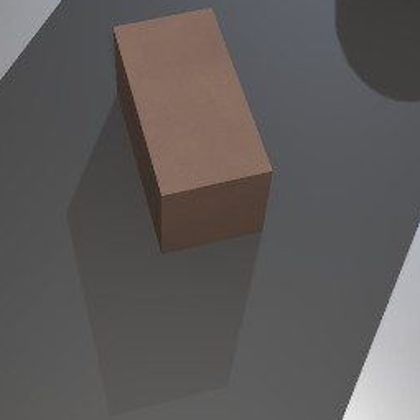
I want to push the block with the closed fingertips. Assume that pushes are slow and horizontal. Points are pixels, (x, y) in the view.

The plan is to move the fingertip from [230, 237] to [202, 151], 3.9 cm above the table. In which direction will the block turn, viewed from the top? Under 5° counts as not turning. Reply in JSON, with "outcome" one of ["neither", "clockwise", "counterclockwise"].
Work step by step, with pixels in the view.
In the view, it goes mostly up.
The center of mass is at [187, 128]. Projected to the push's height, it's at [187, 110].
The push's line passes through the center of mass.
Pushing up, through the center of mass, slides it with almost no turn.
Answer: {"outcome": "neither"}
